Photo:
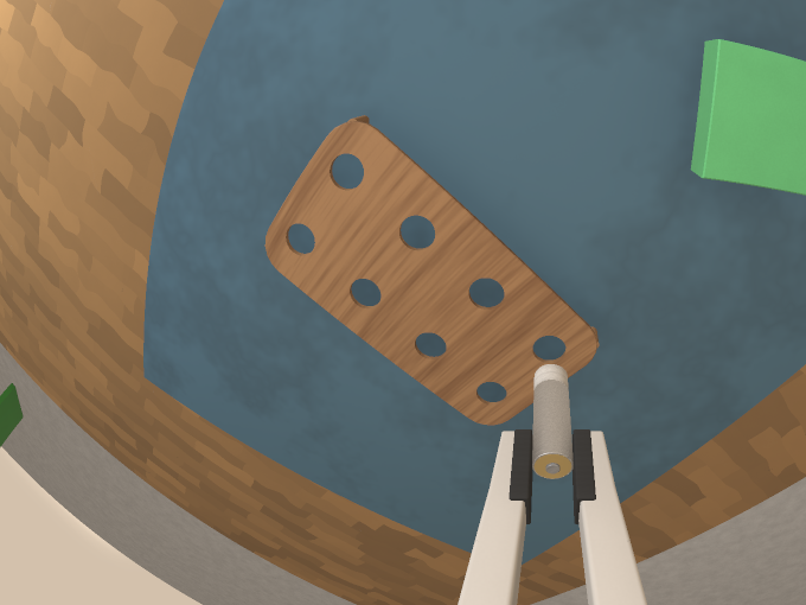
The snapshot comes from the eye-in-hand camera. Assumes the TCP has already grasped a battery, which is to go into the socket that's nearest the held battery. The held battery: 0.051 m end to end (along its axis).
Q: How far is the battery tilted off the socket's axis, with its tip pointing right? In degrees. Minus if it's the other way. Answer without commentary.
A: -1
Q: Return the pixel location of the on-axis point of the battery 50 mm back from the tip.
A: (552, 466)
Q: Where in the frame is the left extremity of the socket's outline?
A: (532, 349)
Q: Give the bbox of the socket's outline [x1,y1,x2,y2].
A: [532, 335, 566, 363]
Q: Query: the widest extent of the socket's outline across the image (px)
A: 33 px
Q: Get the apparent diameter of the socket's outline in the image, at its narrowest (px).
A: 27 px
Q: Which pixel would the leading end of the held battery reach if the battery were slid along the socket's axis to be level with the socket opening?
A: (551, 349)
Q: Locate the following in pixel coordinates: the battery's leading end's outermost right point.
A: (567, 376)
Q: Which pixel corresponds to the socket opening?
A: (549, 349)
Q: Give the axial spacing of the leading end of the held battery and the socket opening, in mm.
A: 20.7 mm
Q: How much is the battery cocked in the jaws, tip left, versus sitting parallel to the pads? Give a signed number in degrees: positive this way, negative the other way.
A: 1
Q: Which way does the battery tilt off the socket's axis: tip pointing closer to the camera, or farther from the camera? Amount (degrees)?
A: 0°
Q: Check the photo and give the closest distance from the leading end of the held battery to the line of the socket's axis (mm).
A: 0.8 mm
